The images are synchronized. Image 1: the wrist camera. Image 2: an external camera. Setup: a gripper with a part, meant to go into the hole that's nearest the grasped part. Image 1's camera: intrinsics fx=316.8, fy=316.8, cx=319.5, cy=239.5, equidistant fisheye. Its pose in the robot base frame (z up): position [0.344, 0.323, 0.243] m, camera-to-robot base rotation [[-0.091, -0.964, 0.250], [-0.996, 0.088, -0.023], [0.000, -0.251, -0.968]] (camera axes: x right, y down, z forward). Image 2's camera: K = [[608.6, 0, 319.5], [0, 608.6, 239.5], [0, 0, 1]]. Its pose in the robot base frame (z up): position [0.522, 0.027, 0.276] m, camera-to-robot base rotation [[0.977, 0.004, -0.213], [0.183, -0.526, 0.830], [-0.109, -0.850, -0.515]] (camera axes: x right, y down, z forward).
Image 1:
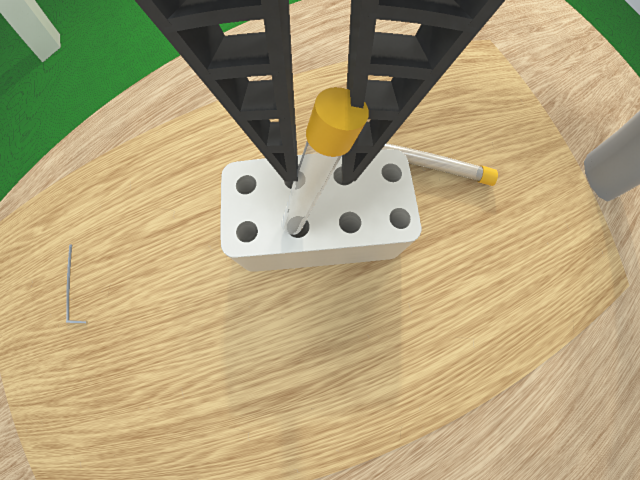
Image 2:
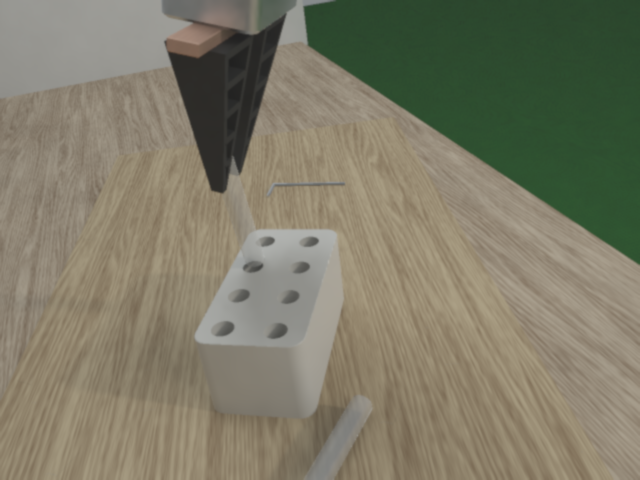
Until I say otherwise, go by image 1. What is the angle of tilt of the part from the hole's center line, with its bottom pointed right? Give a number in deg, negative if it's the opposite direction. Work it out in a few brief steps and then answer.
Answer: Bottom at [291, 224]
50 mm back along its center line: [306, 189]
If it were straight, that would be at [281, 189]
The difference has a component of 23.6 px right
At about 2.36 px/mm, that's 23.6 / 2.36 = 10.0 mm
Its rear end leans asin(10.0 / 50) = 12° that way, so its bottom points left
So: -12
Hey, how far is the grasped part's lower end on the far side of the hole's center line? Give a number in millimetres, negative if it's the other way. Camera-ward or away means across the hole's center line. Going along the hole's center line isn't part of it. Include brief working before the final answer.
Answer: Image 1: bottom at [291, 224], hole at [298, 226]
Image 2: bottom at [255, 260], hole at [253, 266]
Let g be the gap along the axis, d the offset away from image 1's camera, and s the offset to the right in image 1
s ≈ -3.1 mm
In image 1 it looks 2.1 mm out along the axis: 0.3 g + 0.95 d + 0.03 s = 2.1
In image 2 it looks 3.5 mm out along the axis: 0.84 g - 0.11 d - 0.52 s = 3.5
Solving: g = 2.4 mm, d = 1.5 mm
So: 1.5
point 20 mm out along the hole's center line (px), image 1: [295, 215]
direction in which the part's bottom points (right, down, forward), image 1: [-0.21, 0.25, 0.95]
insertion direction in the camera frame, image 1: [0.00, 0.25, 0.97]
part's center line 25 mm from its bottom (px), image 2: [245, 231]
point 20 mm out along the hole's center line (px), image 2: [247, 239]
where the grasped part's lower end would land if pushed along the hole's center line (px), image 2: [255, 263]
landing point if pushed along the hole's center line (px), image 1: [292, 225]
